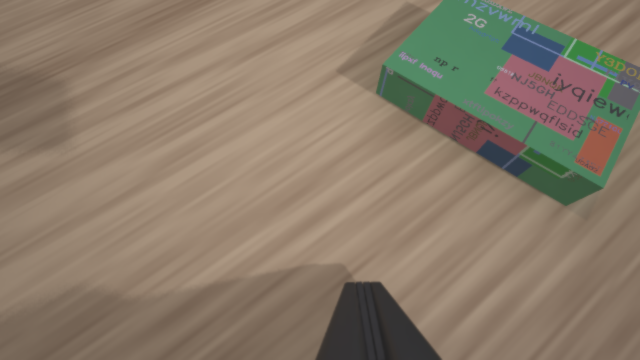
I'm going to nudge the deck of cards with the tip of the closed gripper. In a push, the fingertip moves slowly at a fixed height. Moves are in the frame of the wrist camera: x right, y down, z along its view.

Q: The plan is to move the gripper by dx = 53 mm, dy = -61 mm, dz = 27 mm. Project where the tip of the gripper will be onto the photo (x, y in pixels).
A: [489, 105]

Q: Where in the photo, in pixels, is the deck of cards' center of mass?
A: [505, 84]

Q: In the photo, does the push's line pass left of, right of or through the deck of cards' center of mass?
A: Through it

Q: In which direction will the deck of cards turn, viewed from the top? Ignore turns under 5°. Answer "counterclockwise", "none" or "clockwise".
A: none

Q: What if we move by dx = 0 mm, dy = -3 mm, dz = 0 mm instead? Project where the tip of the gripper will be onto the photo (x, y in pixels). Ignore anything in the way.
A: [362, 277]
